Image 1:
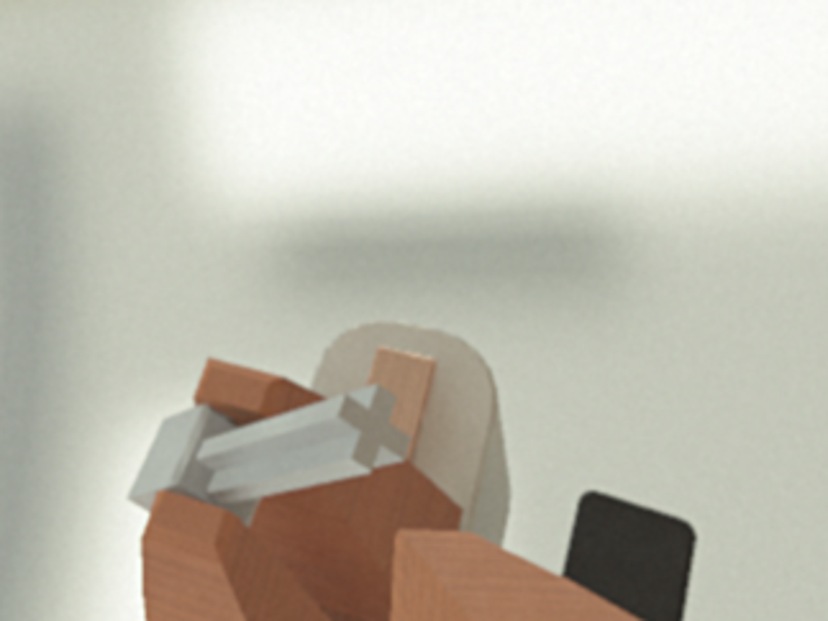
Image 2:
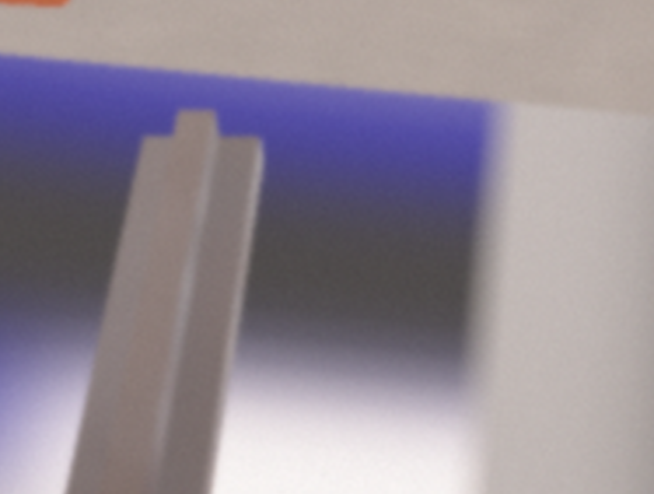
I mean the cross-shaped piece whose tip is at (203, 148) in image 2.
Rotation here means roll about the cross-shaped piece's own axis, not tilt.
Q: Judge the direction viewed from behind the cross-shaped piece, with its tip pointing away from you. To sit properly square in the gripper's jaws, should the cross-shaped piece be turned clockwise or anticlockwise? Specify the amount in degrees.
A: clockwise, 4°
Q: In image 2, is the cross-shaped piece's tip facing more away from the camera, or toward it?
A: away
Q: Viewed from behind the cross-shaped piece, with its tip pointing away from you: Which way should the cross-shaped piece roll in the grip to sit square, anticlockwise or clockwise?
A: clockwise
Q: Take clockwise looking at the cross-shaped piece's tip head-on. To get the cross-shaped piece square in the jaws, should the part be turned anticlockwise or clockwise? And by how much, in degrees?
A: anticlockwise, 4°
